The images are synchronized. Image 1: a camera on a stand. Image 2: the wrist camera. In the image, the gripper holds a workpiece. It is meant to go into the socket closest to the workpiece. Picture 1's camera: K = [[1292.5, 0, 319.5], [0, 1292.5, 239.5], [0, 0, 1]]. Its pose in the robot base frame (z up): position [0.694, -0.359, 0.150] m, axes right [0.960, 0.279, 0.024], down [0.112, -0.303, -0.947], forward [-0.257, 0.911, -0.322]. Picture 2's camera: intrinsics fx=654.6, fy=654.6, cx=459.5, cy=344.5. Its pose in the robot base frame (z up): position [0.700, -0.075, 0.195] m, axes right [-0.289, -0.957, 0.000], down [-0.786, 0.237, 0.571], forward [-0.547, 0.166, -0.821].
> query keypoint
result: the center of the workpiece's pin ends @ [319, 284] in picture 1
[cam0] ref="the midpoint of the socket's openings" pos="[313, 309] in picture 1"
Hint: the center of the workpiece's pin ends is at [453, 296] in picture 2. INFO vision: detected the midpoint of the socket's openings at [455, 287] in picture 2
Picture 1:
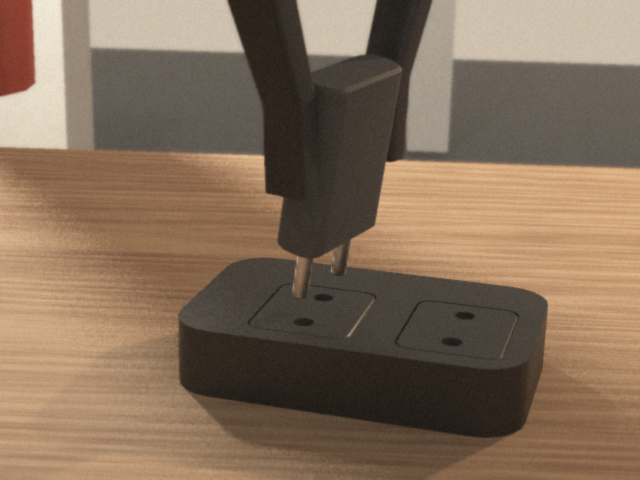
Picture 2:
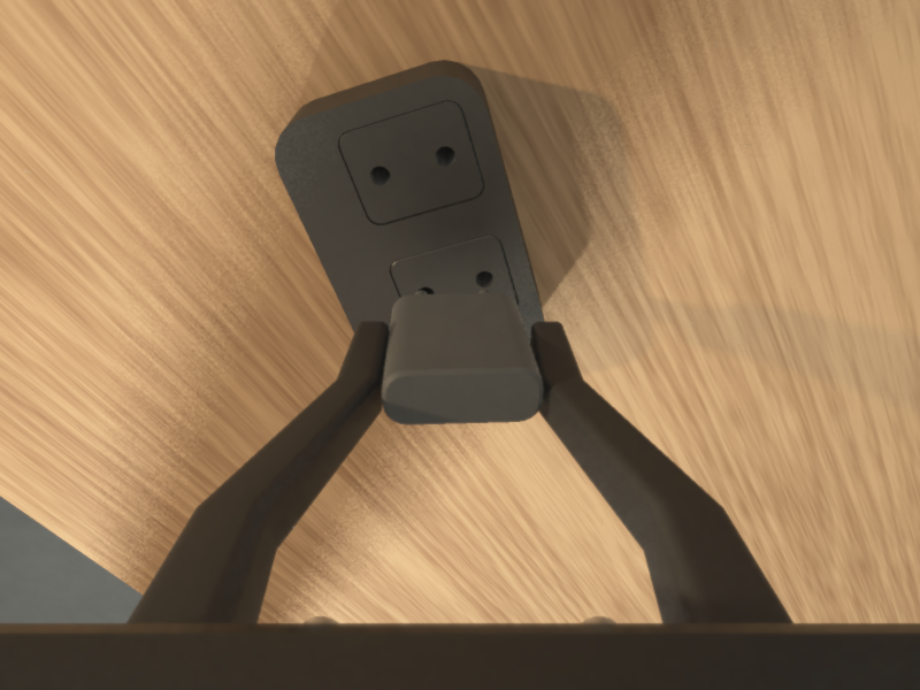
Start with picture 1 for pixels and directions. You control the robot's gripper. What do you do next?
Swing the workpiece's rear end 6.6 degrees left and 7.3 degrees farther from the camera, pivoting on its tip. Twist it 16.8 degrees counterclockwise, as seen from its rear end. Shift the workpiece 0.13 cm left. Then guide it straight in.
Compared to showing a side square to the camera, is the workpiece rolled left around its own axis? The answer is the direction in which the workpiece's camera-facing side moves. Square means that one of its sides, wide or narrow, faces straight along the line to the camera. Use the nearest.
Yes
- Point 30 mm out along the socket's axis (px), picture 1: [316, 204]
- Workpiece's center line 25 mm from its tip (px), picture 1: [332, 201]
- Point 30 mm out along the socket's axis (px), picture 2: [454, 342]
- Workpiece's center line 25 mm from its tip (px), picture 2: [456, 330]
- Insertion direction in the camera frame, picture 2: [0.00, -0.57, 0.82]
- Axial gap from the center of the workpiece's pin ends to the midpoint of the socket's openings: 0.75 cm
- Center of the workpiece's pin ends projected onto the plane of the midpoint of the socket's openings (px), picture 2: [453, 283]
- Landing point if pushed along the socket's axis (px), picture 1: [318, 310]
